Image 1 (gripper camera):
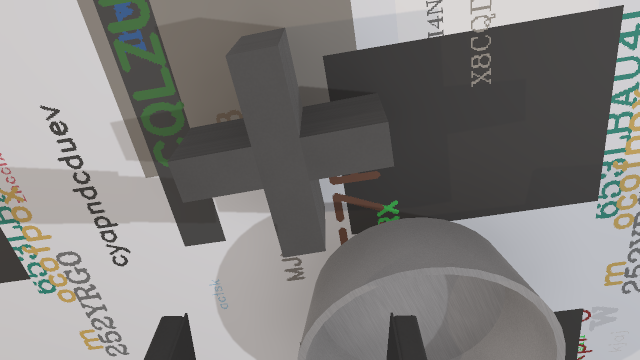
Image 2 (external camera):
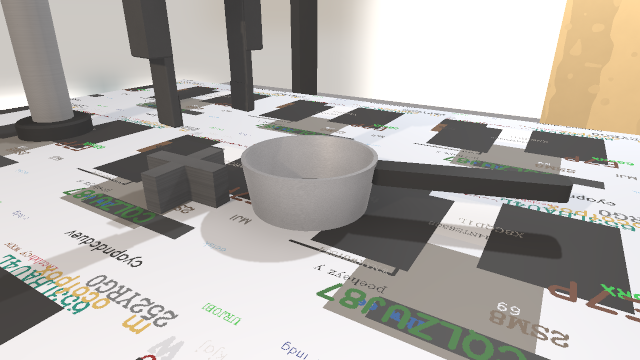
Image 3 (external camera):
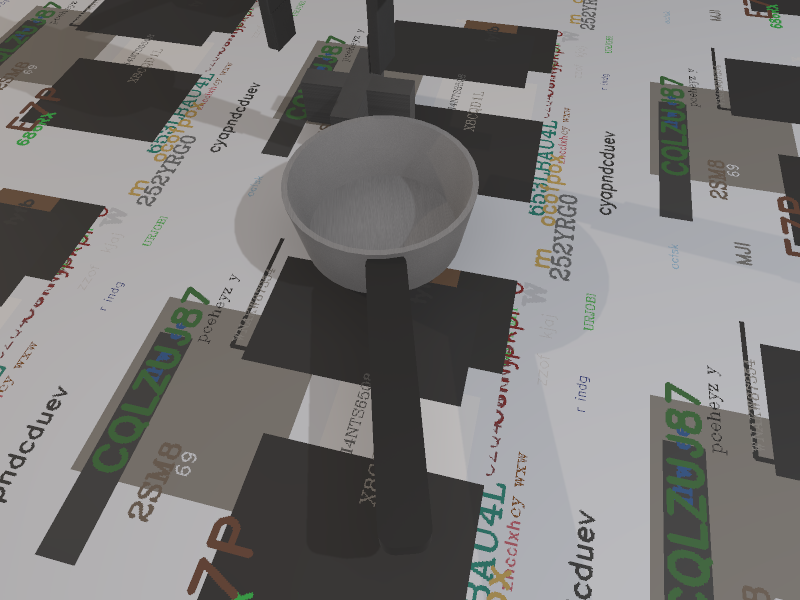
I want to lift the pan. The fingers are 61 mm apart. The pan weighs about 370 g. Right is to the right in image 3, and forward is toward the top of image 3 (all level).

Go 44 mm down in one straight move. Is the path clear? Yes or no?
No
